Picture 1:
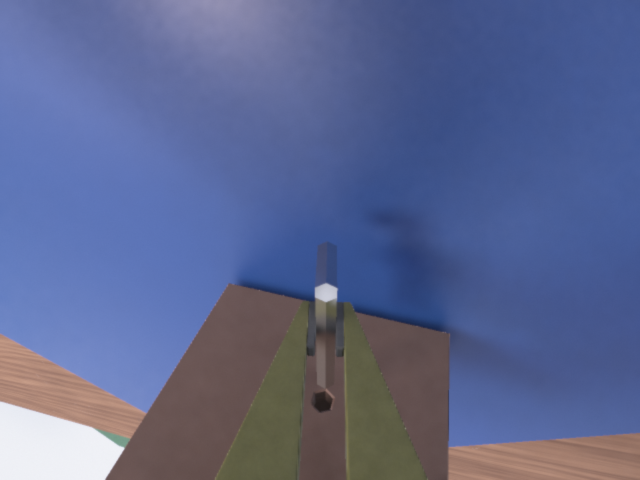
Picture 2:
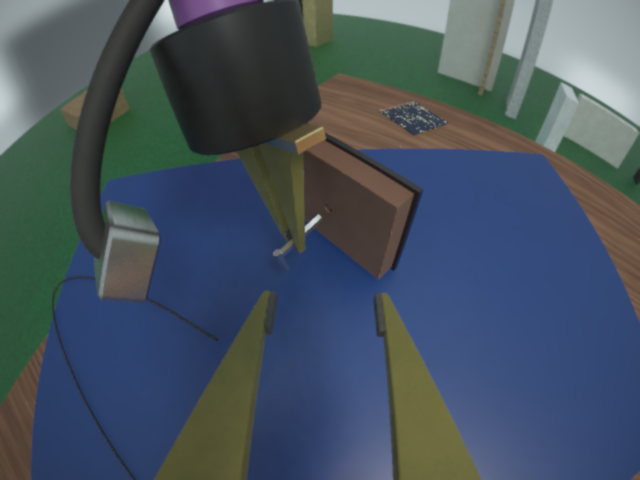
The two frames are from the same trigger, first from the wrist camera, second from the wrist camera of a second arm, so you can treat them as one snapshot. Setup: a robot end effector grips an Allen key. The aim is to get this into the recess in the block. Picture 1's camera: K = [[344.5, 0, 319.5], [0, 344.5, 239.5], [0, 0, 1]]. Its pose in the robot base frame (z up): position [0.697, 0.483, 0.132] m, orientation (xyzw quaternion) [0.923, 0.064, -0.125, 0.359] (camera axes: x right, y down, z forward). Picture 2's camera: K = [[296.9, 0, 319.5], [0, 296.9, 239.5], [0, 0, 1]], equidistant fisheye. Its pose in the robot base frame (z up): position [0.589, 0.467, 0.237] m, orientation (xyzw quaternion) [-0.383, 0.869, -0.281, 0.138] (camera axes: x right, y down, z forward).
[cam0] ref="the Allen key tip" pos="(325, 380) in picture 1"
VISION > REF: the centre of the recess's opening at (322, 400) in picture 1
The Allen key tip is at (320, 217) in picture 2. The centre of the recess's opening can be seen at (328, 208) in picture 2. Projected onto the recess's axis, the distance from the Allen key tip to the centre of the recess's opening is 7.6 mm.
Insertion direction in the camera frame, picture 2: [0.72, -0.57, 0.40]
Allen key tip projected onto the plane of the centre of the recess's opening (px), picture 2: (328, 211)
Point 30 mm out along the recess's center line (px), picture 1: (322, 349)

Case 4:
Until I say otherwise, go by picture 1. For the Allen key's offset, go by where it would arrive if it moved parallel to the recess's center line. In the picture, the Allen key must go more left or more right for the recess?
More left

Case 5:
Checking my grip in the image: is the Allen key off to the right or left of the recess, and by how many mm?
Right, 1 mm

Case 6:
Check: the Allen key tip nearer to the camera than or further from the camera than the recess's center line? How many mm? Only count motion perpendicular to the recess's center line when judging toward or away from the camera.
3 mm further
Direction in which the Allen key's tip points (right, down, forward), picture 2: [0.69, -0.66, 0.31]

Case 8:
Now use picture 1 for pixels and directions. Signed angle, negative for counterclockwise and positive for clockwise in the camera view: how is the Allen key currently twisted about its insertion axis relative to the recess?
-14°

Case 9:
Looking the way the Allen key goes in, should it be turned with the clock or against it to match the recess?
With it
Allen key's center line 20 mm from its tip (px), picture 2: (299, 236)
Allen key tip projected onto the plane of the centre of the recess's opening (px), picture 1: (325, 391)
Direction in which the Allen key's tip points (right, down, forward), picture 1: [0.01, 0.82, 0.57]

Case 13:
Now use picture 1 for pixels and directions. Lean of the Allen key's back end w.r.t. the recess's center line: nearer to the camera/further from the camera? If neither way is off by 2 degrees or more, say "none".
Further

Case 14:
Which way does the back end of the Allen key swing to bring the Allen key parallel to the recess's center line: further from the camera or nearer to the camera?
Nearer
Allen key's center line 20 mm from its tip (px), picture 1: (325, 336)
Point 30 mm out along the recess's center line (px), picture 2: (294, 233)

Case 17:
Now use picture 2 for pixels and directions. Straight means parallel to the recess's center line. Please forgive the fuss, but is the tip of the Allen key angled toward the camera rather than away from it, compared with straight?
Yes
